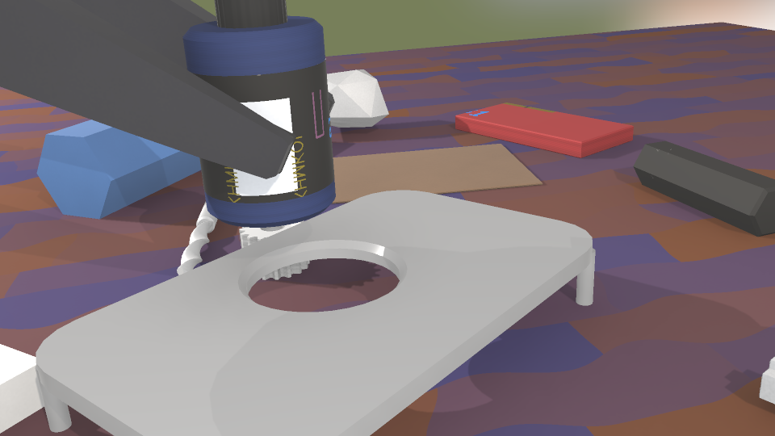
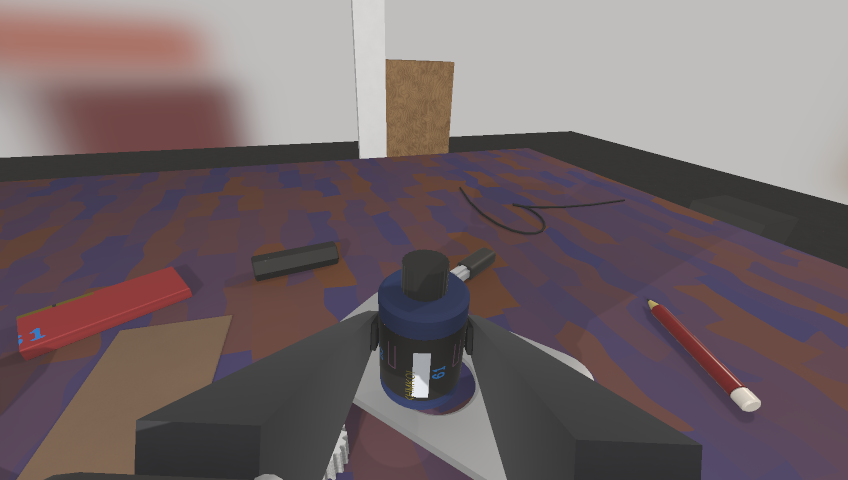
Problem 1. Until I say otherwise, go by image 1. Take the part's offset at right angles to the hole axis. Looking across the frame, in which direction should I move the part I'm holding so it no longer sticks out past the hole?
To the right.

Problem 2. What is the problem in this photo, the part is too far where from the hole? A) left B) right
A

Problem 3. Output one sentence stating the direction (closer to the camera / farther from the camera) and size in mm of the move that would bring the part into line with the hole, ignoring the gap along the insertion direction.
Move it 12.6 mm closer to the camera.
